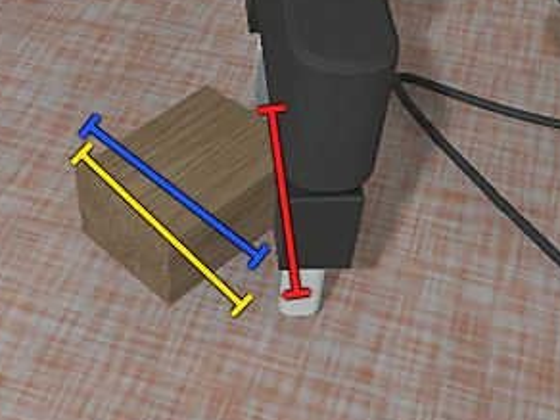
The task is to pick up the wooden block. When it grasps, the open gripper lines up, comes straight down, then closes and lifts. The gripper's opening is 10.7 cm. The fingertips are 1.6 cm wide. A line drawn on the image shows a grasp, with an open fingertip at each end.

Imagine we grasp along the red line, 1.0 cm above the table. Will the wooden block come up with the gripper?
No
